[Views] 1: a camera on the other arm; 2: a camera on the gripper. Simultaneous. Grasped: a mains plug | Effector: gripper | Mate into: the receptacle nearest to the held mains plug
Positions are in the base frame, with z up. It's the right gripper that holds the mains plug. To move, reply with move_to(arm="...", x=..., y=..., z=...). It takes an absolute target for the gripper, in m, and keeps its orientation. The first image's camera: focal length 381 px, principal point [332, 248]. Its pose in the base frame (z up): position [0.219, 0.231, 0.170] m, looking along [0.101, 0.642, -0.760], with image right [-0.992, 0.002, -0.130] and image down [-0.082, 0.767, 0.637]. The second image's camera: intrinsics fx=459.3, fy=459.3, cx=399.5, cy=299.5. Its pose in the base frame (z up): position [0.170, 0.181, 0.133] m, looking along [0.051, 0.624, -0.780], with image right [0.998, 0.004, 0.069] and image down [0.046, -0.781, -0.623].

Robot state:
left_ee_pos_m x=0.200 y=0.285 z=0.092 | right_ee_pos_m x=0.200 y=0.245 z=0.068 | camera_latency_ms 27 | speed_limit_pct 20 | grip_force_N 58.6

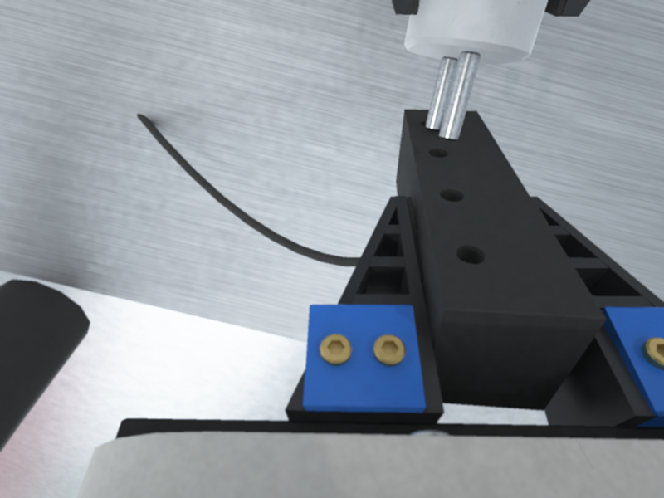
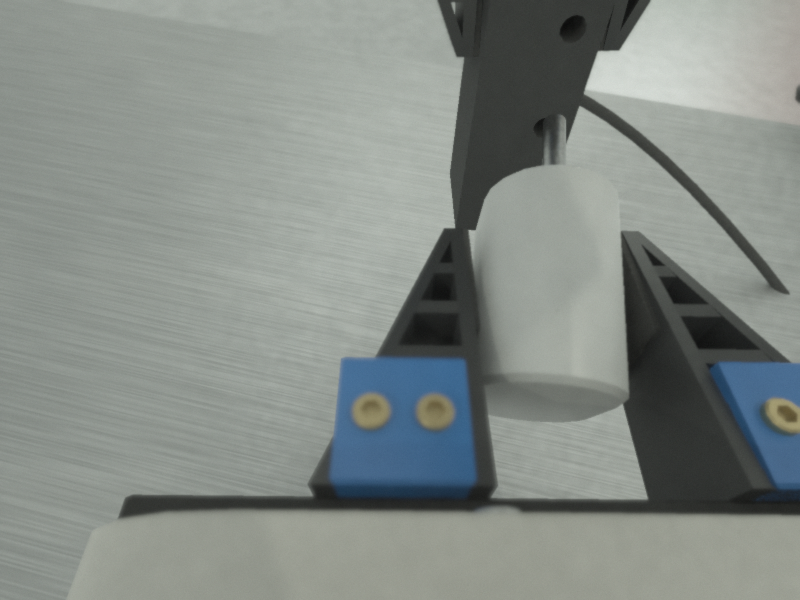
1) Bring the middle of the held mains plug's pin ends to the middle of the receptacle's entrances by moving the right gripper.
move_to(arm="right", x=0.201, y=0.248, z=0.062)
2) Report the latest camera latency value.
27 ms
